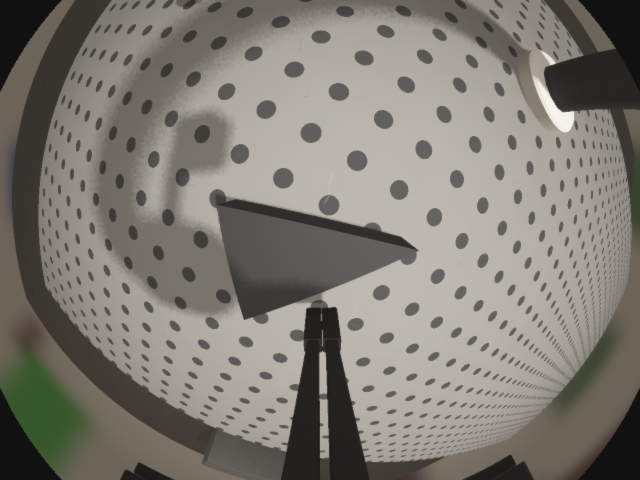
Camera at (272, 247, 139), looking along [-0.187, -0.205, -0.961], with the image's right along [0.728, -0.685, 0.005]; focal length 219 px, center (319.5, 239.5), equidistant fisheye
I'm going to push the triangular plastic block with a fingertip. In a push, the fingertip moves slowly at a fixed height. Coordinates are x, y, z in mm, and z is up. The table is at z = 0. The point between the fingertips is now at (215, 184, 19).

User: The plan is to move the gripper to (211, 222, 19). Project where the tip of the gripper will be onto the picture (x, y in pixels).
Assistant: (274, 280)

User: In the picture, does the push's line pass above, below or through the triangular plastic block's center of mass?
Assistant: Below it

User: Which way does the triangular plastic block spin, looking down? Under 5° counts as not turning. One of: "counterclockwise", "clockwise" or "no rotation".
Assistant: clockwise
